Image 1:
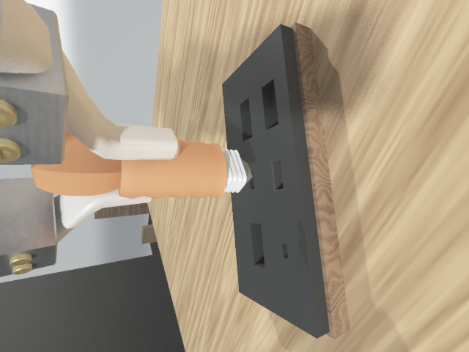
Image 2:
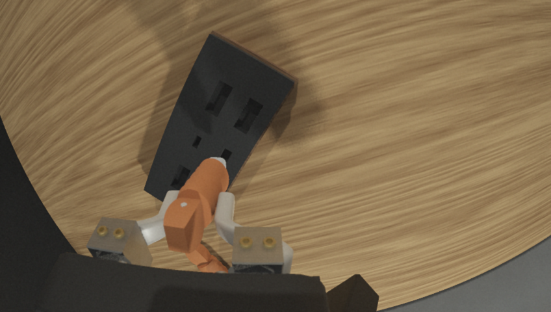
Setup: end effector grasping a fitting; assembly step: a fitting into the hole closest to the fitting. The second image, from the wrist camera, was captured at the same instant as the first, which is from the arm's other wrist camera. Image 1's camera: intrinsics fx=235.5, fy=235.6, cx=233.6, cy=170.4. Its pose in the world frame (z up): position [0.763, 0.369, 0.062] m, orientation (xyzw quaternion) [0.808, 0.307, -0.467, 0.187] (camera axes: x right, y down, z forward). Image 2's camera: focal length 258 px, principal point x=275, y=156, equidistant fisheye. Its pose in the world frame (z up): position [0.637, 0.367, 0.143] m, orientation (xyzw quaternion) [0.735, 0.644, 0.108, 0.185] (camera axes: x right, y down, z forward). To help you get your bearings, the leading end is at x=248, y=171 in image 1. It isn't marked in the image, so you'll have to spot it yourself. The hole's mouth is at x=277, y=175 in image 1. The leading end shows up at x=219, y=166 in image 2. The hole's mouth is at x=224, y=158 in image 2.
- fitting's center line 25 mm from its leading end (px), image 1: x=193, y=168
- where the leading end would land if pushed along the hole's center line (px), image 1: x=277, y=171
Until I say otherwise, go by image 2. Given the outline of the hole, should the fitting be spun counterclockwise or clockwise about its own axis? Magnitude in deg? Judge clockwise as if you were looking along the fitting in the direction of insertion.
29 degrees clockwise
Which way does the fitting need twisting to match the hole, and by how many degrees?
Clockwise, 29°
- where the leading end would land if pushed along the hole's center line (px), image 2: x=226, y=156
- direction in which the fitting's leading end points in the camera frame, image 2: [0.05, -0.36, 0.93]
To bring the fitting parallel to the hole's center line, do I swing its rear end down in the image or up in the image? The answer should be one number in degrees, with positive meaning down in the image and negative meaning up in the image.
3
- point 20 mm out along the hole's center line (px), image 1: x=240, y=176
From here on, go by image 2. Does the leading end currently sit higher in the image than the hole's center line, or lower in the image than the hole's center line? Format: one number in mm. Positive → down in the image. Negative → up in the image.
-1.4
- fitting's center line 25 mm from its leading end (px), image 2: x=208, y=185
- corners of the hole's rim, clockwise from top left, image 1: x=271, y=162, x=279, y=160, x=282, y=189, x=274, y=189
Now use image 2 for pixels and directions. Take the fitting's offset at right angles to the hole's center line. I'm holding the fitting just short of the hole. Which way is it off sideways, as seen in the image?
Right.
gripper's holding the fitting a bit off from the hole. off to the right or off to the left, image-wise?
to the right
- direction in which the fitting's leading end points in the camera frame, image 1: [0.88, 0.05, 0.48]
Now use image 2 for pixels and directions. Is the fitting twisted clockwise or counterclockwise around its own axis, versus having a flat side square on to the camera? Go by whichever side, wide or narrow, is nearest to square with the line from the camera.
counterclockwise
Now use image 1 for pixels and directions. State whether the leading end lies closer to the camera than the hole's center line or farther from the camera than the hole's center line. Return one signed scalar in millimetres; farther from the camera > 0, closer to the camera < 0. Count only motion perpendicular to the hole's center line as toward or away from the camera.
-0.4
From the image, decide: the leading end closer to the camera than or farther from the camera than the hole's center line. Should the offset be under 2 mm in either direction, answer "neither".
neither
